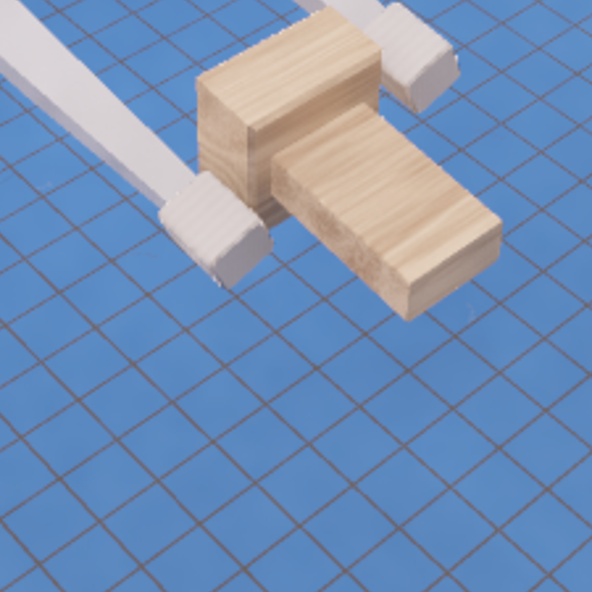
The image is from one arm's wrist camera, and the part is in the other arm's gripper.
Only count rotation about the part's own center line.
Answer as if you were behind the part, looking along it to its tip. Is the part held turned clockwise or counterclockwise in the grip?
counterclockwise
